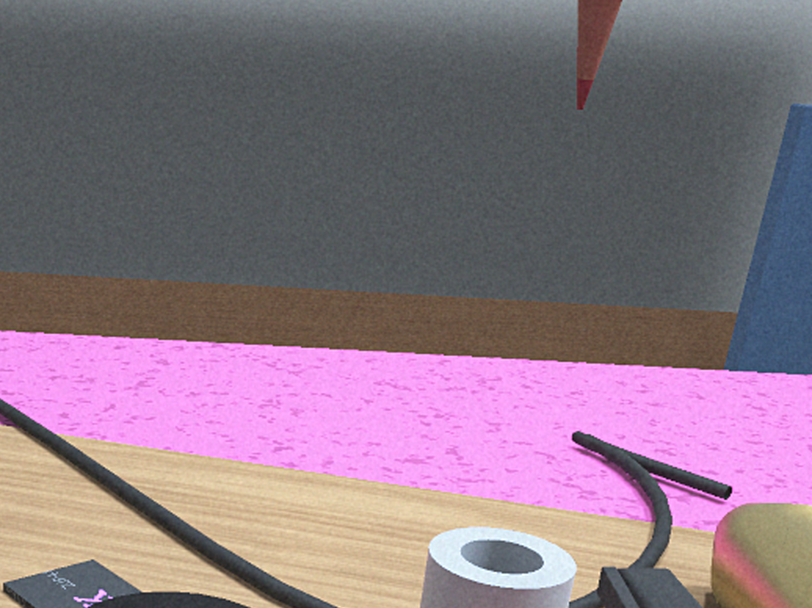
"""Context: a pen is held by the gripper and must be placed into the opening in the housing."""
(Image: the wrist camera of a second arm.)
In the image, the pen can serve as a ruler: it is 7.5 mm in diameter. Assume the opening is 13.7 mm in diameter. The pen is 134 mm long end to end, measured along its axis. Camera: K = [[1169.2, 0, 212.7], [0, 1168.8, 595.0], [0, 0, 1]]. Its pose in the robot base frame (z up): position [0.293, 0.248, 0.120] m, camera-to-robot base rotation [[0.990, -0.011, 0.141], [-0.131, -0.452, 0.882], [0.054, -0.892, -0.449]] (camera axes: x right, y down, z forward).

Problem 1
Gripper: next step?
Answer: Shift the pen 2.3 mm away from the viewer. Then push it straight in.

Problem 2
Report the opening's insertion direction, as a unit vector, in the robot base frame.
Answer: [0.00, 0.00, -1.00]

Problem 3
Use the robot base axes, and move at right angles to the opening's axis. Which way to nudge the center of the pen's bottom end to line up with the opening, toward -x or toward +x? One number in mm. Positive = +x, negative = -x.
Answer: 1.3

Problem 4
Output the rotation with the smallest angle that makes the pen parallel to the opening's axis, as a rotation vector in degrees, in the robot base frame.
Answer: [0, 0, 0]

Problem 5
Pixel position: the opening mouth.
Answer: (501, 556)

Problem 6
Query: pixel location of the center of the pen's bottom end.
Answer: (580, 109)

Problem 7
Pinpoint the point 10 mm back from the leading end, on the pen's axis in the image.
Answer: (594, 29)

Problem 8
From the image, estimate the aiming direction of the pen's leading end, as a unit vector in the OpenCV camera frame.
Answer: [-0.05, 0.89, 0.45]

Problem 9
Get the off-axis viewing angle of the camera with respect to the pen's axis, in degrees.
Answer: 87

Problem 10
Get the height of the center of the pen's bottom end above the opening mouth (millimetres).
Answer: 69.2

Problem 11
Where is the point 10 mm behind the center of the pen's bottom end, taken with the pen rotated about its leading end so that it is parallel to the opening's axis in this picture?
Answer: (594, 29)

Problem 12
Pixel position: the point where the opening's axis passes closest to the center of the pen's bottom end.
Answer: (583, 108)

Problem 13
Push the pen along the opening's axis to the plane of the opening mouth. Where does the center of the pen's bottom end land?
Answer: (498, 561)
